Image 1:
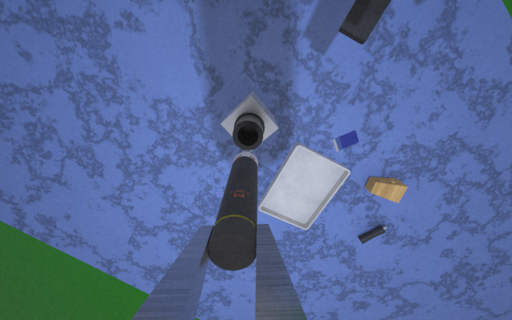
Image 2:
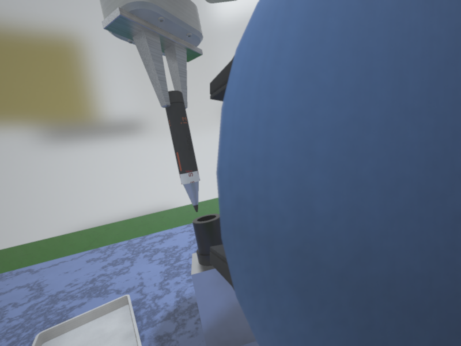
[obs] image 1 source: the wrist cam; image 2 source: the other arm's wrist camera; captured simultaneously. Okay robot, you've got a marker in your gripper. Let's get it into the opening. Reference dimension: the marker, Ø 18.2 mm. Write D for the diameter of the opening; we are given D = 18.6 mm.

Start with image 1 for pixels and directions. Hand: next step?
Move the marker 1.9 mm left and 10.4 mm toward the camera. Then guide it straight in.
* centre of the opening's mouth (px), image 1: [247, 136]
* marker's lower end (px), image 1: [247, 149]
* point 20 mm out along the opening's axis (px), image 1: [246, 142]
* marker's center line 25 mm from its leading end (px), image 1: [246, 160]
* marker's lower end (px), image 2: [197, 212]
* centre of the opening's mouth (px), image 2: [206, 218]
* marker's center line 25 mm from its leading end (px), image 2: [191, 186]
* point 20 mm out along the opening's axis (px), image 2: [202, 197]
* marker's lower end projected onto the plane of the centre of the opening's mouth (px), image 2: [198, 218]
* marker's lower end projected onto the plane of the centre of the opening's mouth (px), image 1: [248, 147]
